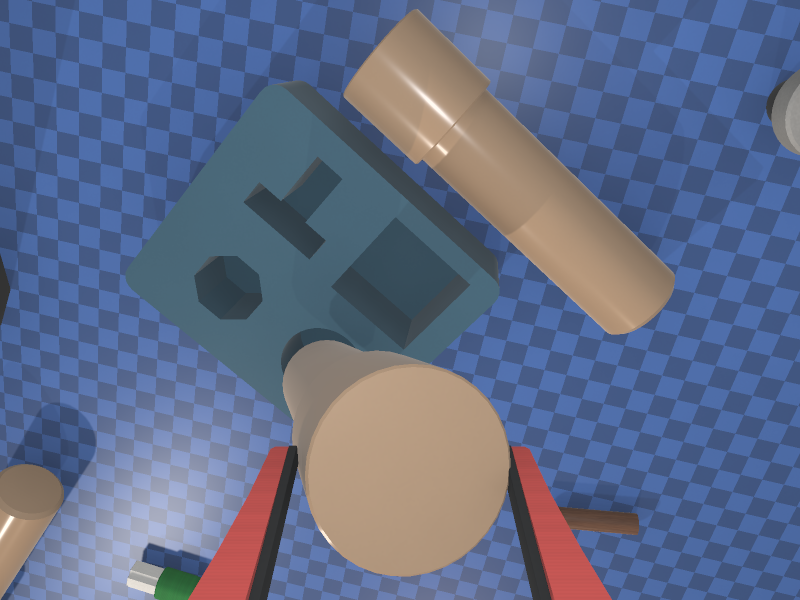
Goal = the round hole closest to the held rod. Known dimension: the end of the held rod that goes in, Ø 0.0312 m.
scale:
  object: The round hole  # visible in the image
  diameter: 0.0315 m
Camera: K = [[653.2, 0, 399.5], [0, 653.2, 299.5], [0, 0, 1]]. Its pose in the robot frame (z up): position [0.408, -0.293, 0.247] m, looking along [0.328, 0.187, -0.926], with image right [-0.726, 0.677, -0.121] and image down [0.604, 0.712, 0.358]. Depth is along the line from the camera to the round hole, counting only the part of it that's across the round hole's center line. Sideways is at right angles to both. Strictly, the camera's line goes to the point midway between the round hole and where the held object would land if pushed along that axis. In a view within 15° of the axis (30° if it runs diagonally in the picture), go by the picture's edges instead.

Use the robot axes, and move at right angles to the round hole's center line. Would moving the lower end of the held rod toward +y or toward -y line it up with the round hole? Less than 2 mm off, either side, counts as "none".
-y

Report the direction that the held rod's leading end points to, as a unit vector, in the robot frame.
[0.49, 0.03, -0.87]

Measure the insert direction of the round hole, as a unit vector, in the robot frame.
[0.00, 0.00, -1.00]

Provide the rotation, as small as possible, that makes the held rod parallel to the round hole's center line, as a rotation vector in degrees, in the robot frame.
[-2, 29, 0]

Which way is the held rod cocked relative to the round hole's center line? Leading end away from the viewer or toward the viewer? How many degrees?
Away, 28 deg

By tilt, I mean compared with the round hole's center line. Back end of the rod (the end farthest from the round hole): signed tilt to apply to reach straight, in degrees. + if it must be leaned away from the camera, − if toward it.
28°

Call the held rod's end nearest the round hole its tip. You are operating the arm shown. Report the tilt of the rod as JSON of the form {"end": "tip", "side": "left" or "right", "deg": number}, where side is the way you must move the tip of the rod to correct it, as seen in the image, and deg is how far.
{"end": "tip", "side": "right", "deg": 9}

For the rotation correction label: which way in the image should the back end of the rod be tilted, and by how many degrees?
Left, 9°

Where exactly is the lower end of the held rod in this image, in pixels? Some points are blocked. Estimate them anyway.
(325, 382)

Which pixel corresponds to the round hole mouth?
(321, 366)

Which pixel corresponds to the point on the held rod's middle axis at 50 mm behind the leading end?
(346, 403)

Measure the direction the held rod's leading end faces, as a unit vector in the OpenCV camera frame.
[-0.23, 0.00, 0.97]

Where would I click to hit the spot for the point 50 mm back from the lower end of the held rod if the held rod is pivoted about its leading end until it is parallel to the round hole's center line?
(287, 464)

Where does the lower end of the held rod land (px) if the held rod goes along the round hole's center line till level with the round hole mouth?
(332, 368)
